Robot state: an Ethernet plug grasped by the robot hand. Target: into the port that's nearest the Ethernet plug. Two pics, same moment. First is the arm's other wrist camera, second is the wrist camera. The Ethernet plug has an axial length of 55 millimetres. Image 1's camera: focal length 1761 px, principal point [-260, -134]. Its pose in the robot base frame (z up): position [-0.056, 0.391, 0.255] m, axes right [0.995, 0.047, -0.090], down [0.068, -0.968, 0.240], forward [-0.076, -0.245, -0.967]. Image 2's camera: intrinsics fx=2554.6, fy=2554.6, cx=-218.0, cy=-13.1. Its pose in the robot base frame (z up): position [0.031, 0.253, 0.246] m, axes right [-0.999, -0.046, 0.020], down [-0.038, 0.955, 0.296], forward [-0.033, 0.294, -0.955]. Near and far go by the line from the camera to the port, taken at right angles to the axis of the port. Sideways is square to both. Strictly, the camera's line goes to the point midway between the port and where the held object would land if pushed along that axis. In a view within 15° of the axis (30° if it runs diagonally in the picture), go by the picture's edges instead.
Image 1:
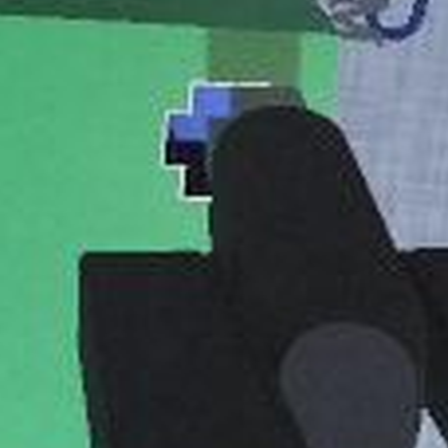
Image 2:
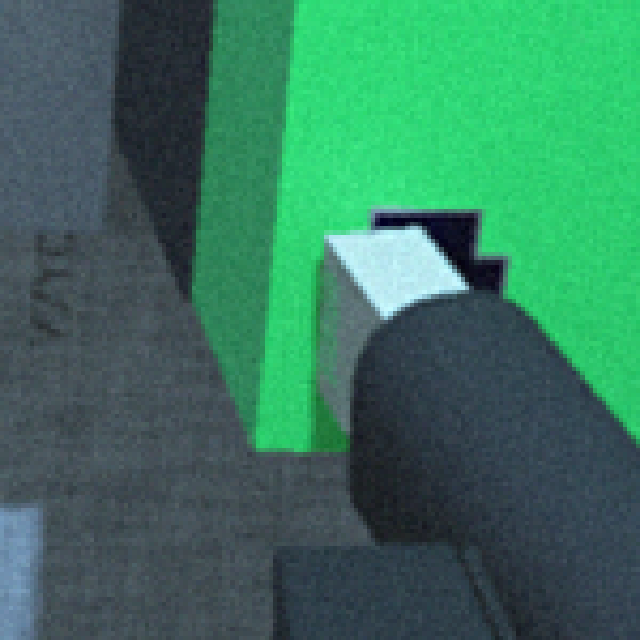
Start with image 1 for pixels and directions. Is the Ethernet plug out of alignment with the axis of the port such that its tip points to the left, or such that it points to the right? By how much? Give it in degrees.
Right, 3 degrees
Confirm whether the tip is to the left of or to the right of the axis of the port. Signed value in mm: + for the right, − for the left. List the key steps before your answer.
Tip at [262, 141], port at [223, 142]
Gap along the axis ≈ 0.7 mm
Pushed straight in, it lands at [261, 138]
Its miss has a component of 35.5 px to the right
Scale that way ≈ 10.15 px/mm
Offset = 35.5 / 10.15 = 3.5 mm
Answer: 3.5
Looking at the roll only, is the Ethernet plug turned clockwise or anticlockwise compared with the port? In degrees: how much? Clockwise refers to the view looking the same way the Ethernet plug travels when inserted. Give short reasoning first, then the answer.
Across its tip, its midline runs from [217, 139] to [308, 143]
Matched to the port, that would run from [217, 136] to [308, 145]
So it's rolled about 3° anticlockwise
Answer: Anticlockwise, 3 degrees
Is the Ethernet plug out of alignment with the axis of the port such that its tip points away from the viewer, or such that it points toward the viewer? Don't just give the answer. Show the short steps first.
If it were straight, the Ethernet plug would be seen about 25° from end-on
It's seen about 20° from end-on
Its rear end leans 25 - 20 = 5° toward the viewer, so its tip points away from the viewer
Answer: Away
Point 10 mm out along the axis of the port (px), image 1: [242, 183]
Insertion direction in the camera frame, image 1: [0.09, -0.24, 0.97]
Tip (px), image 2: [366, 307]
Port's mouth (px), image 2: [417, 294]
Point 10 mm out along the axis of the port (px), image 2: [457, 357]
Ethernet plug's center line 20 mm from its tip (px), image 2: [472, 456]
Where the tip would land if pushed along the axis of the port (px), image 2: [364, 302]
